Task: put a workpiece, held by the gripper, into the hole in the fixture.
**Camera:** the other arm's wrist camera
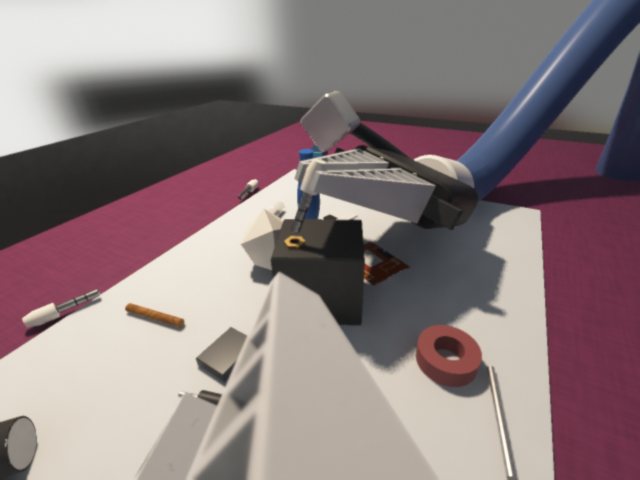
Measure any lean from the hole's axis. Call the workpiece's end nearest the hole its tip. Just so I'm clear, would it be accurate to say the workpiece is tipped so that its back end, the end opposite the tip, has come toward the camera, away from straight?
No
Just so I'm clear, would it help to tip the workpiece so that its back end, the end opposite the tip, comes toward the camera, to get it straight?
Yes
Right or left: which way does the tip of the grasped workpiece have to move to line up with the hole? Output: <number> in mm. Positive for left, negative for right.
0.6
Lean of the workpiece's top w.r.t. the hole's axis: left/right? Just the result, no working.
right
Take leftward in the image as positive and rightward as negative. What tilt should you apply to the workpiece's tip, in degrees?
-22°
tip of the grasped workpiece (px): [294, 231]
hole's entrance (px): [294, 241]
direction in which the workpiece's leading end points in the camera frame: [-0.33, 0.86, 0.39]
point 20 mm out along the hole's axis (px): [292, 215]
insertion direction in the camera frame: [0.03, 0.84, 0.54]
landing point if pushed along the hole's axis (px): [295, 240]
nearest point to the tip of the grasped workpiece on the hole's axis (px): [293, 232]
